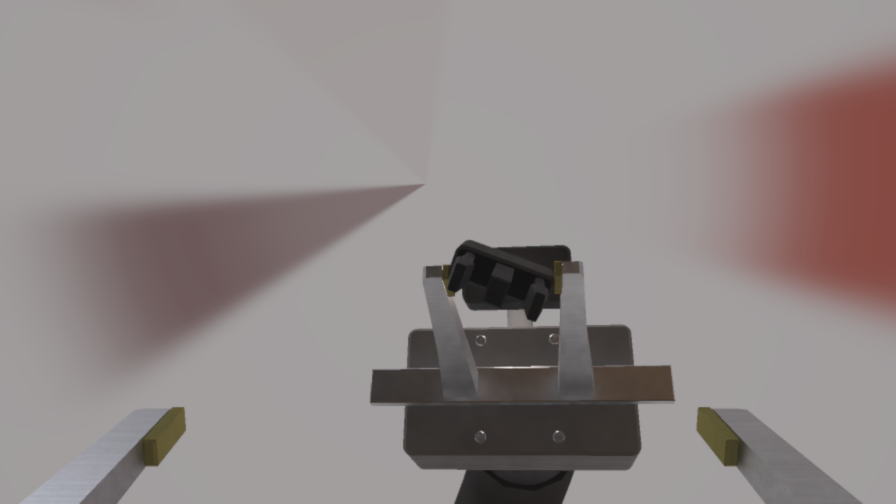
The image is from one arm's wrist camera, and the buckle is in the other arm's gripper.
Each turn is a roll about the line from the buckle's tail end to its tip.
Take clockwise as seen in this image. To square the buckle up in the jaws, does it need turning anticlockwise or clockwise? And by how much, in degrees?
Anticlockwise, 22°
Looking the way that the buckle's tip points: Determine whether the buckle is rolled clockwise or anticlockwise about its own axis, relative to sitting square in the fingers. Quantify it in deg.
Anticlockwise, 22°
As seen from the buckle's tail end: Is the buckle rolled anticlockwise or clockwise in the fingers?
Anticlockwise
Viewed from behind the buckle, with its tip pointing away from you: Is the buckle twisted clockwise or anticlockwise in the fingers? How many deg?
Anticlockwise, 22°
